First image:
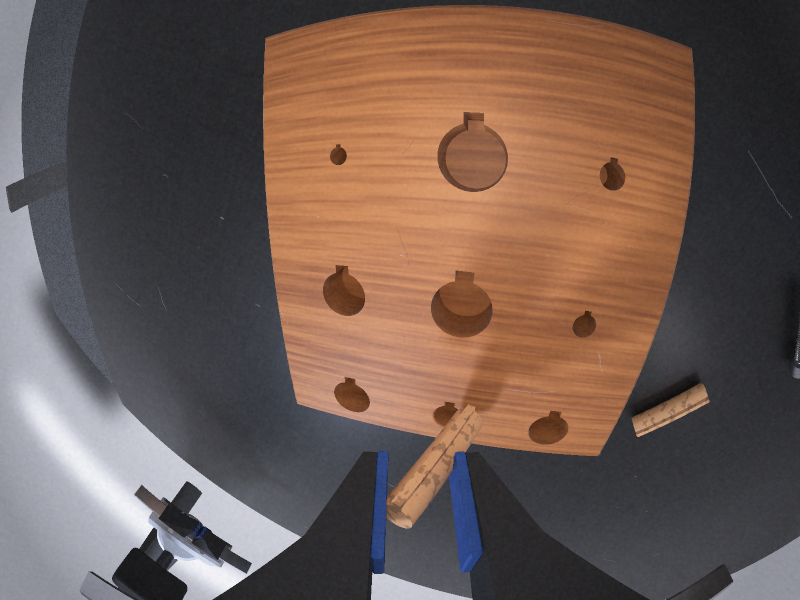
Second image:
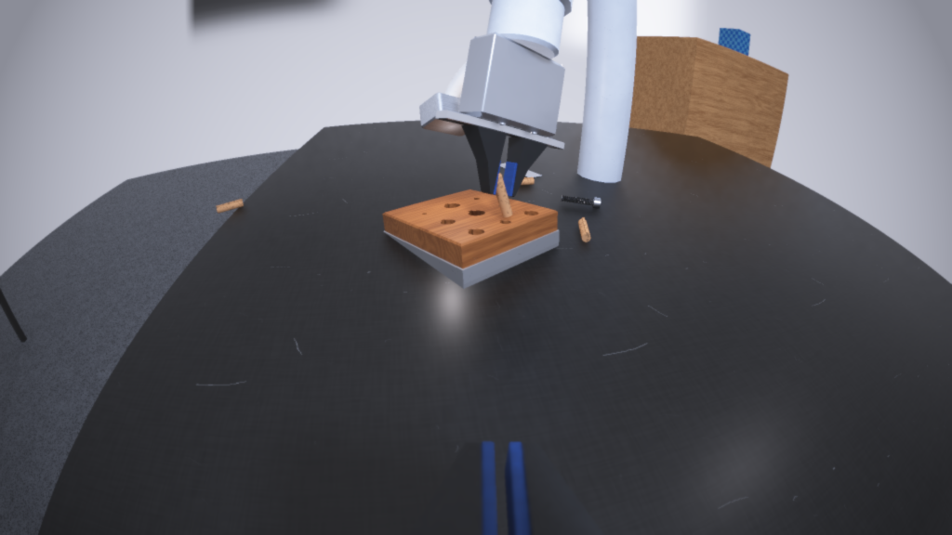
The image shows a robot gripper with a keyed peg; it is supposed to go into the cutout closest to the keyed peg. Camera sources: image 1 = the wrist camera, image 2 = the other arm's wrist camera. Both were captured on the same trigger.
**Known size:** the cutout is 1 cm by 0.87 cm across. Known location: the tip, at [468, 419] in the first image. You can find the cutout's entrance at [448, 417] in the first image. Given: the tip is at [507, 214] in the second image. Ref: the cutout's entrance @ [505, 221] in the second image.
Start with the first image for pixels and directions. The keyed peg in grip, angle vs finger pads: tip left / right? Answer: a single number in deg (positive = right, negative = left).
34

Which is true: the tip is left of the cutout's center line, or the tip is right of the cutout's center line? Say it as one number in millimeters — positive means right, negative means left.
5.9

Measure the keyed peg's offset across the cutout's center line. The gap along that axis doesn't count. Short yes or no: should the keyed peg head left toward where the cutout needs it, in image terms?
Yes

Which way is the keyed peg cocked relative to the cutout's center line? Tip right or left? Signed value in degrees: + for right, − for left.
18

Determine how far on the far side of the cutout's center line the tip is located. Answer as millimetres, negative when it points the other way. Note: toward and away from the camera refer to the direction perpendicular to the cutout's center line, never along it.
-4.1

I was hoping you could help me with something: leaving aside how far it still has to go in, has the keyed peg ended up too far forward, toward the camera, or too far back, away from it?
forward

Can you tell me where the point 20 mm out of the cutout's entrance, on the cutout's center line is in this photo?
[434, 470]

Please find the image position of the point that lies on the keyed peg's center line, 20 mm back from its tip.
[432, 469]

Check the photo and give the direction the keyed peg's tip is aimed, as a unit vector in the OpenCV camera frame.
[0.56, -0.34, 0.75]

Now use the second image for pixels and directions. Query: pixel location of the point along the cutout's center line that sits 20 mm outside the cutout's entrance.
[505, 197]

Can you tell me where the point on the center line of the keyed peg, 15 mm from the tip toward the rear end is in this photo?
[502, 198]

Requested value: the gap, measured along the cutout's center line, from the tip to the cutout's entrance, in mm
3.7 mm

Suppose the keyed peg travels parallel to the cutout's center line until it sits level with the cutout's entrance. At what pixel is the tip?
[507, 219]

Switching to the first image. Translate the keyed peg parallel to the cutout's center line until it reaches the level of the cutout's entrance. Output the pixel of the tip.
[470, 410]
